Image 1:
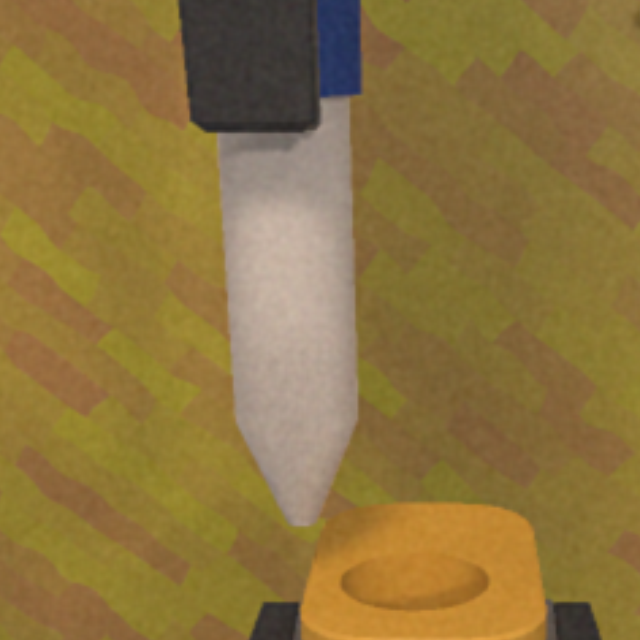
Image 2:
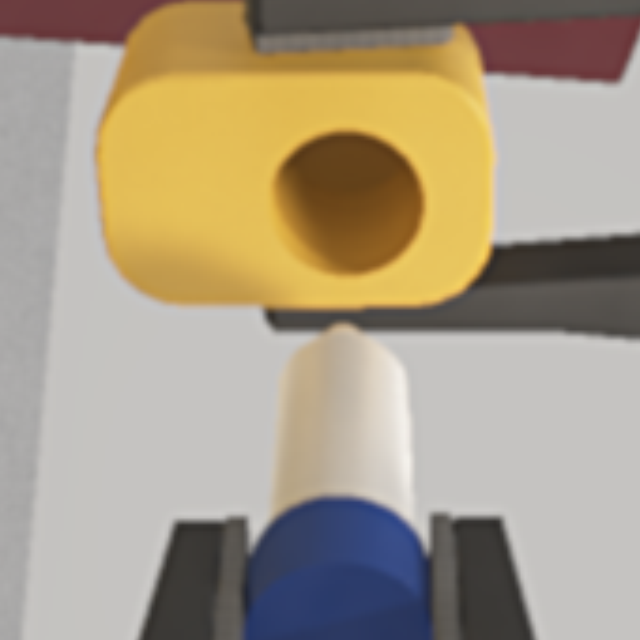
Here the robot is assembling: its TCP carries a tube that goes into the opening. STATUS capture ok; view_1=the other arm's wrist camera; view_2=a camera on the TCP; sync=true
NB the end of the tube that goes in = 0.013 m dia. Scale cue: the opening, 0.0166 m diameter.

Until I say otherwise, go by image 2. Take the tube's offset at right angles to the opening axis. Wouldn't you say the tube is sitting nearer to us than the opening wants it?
No
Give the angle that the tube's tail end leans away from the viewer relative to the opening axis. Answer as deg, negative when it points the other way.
0
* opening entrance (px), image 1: [415, 580]
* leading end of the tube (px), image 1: [302, 521]
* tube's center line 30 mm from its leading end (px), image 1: [289, 241]
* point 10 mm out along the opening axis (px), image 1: [414, 495]
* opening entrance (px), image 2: [347, 205]
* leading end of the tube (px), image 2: [343, 338]
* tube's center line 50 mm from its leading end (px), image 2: [338, 612]
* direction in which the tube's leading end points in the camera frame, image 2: [-0.03, -0.54, 0.84]
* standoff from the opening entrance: 6.8 mm
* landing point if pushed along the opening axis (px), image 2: [343, 310]
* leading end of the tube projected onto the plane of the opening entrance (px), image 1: [304, 578]
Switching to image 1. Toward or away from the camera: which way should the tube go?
Toward the camera
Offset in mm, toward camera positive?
-1.5 mm
